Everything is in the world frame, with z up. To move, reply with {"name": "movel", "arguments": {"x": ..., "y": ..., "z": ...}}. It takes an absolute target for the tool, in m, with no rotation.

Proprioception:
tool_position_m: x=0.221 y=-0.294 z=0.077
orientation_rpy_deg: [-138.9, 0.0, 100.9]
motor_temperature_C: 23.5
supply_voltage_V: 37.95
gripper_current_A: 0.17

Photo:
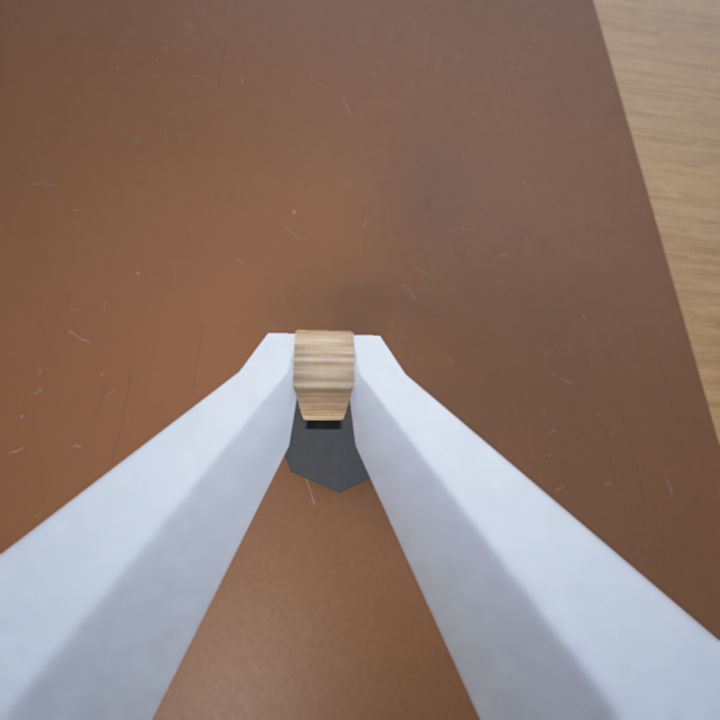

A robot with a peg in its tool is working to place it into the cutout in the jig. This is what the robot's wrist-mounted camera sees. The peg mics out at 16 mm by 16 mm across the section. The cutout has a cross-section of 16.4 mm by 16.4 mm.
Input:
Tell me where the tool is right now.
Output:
x=0.221 y=-0.294 z=0.077
